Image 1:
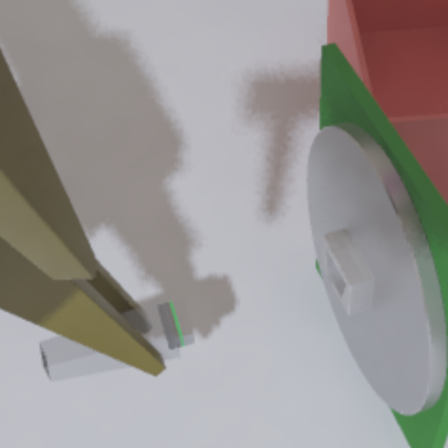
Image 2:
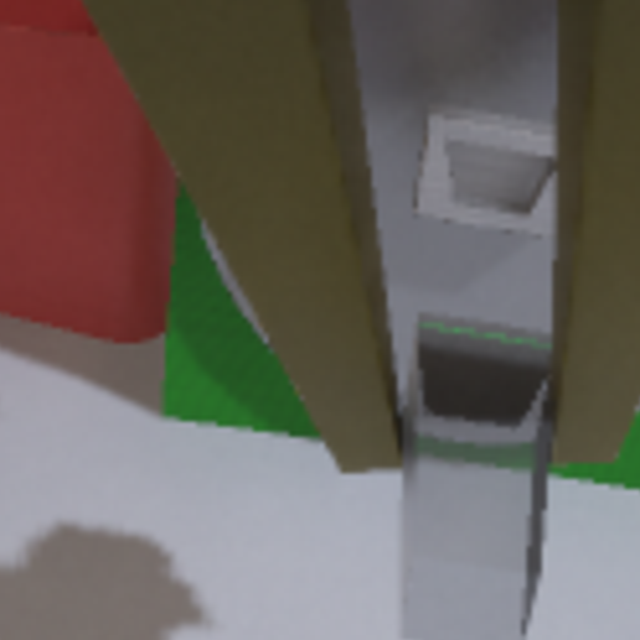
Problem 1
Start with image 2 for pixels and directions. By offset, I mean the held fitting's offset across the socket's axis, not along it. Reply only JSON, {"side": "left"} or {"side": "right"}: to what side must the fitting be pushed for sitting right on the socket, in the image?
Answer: {"side": "right"}
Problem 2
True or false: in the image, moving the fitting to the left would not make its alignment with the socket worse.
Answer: False
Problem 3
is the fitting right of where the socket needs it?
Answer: no
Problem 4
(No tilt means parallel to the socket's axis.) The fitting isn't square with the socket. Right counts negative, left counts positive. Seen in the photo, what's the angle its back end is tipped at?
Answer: 3°
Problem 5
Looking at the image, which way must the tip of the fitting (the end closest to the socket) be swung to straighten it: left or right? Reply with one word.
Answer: left
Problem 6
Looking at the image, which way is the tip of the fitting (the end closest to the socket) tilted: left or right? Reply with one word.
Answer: right
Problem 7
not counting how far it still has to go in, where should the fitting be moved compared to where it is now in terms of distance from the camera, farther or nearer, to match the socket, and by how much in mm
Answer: nearer, 5 mm
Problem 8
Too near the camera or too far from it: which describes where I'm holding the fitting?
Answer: Too far from it.
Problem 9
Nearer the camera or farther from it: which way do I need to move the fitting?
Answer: Nearer the camera.
